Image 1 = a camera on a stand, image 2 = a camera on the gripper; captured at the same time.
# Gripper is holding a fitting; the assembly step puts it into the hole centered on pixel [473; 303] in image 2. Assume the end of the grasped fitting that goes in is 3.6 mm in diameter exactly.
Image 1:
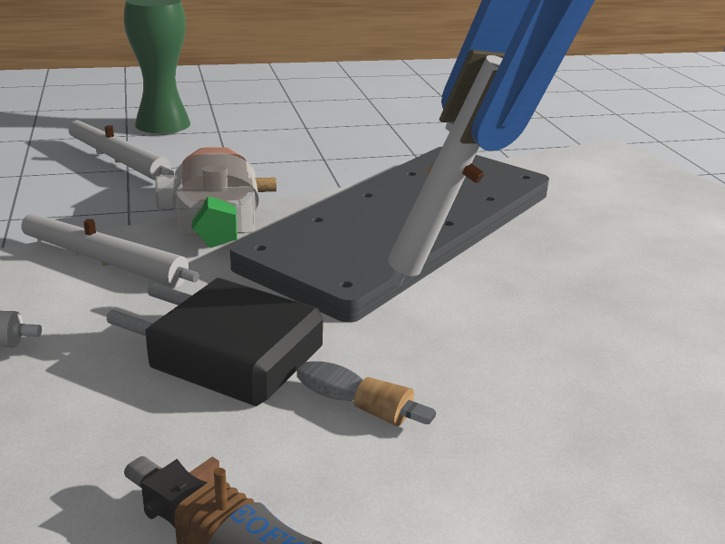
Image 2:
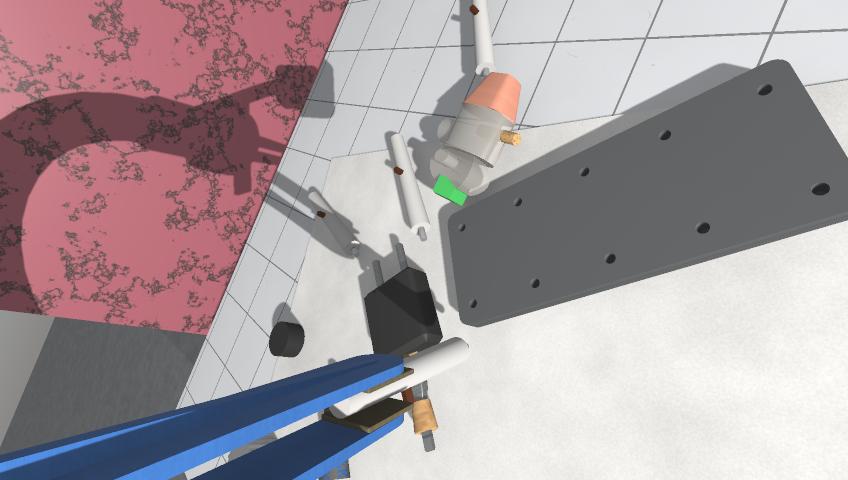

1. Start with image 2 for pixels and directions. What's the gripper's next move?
Swing the fitting's tail end 15° toward the top of the picture and 12° further from the camera, pivoting on its tip. Move the fitting 18.9 mm toward the top of the picture and 7.6 mm further from the camera. Then push it straight in.
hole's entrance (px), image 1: (346, 284)
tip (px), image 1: (395, 282)
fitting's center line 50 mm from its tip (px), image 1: (460, 147)
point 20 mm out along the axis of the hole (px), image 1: (348, 230)
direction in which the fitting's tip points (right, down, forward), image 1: [-0.33, 0.75, 0.57]
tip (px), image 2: (465, 346)
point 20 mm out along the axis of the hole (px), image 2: (445, 295)
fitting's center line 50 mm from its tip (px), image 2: (395, 377)
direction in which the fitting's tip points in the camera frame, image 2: [0.52, 0.00, 0.85]
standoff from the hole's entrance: 9.0 mm
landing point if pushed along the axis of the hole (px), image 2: (477, 349)
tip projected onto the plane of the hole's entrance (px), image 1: (394, 306)
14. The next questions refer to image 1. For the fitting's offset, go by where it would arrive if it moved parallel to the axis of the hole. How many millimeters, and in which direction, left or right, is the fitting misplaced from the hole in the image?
15.9 mm, right
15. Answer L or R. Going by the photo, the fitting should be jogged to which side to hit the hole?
L
